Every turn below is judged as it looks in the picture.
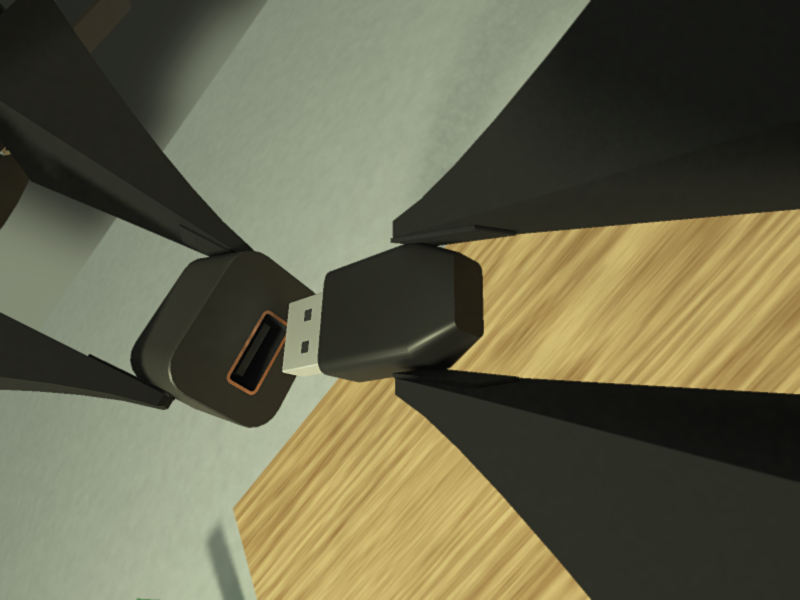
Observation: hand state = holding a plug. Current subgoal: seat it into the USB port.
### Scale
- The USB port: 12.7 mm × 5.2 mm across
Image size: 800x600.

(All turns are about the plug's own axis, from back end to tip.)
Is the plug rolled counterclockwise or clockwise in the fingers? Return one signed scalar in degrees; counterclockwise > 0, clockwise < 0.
-16

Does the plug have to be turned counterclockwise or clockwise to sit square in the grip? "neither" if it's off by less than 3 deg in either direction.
Counterclockwise
